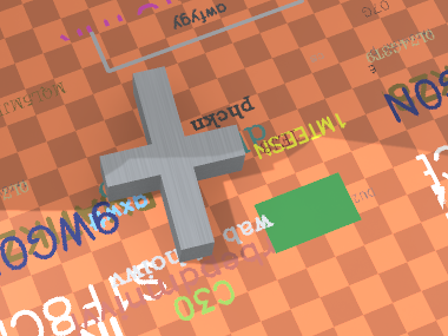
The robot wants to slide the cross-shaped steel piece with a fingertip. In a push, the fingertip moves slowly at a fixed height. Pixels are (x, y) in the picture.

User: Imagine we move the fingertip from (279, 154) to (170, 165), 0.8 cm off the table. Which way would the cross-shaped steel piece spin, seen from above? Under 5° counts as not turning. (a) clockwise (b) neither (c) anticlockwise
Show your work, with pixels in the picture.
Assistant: In the picture, it goes mostly left.
The center of mass is at (172, 163).
The push's line passes through the center of mass.
Pushing left, through the center of mass, slides it with almost no turn.
Answer: b
